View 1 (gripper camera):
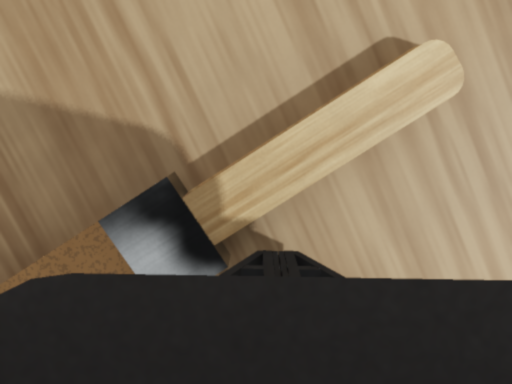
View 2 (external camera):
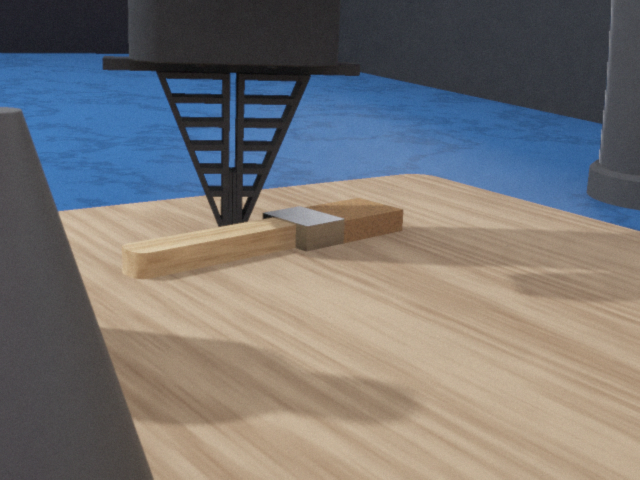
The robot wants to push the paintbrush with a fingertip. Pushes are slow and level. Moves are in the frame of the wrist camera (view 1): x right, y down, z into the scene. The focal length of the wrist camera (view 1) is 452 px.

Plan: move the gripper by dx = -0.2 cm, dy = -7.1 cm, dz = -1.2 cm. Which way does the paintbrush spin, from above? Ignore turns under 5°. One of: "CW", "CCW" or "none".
CCW
